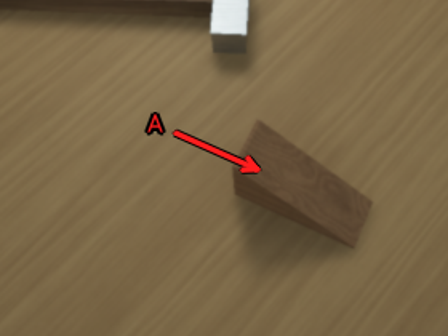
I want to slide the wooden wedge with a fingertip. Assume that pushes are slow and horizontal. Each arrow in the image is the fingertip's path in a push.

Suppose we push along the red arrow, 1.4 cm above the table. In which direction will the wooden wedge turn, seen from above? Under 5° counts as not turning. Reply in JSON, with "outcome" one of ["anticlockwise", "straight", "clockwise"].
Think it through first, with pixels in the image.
The push goes from (176, 133) to (257, 169).
In the image, it goes mostly right.
The center of mass is at (287, 182).
The push's line passes through the center of mass.
Pushing right, through the center of mass, slides it with almost no turn.
Answer: {"outcome": "straight"}
